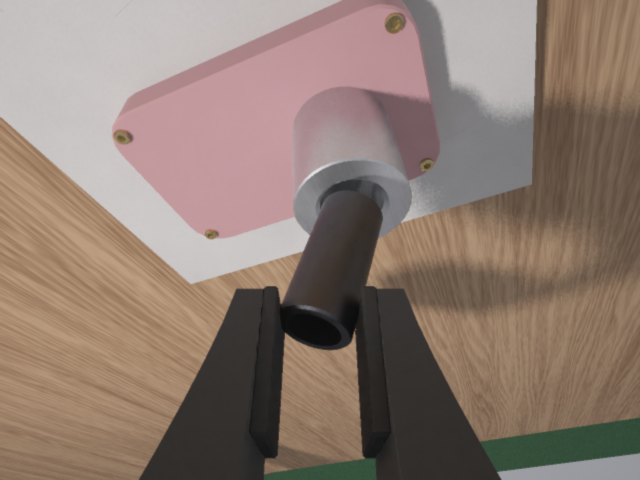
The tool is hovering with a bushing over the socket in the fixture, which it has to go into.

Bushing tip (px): x=351, y=214
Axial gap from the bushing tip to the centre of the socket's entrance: 6.5 mm
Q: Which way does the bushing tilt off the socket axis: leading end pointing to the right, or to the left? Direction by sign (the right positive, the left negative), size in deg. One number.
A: +19
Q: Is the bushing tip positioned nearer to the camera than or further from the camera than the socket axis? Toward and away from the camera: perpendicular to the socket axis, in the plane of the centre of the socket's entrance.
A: Nearer
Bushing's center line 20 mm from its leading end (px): x=328, y=284
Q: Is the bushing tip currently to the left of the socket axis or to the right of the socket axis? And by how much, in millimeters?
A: 0.4 mm left
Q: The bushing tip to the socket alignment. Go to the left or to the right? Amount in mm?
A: 0.4 mm right
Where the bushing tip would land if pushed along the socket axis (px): x=349, y=195
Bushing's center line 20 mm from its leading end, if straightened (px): x=362, y=288
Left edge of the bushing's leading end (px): x=322, y=212
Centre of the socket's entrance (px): x=352, y=207
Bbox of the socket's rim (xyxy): [320, 182, 384, 229]
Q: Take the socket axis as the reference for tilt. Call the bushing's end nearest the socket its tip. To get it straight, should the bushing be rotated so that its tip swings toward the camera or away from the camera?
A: Toward the camera
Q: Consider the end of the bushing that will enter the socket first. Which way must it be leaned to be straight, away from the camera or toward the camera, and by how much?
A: Toward the camera, 4°
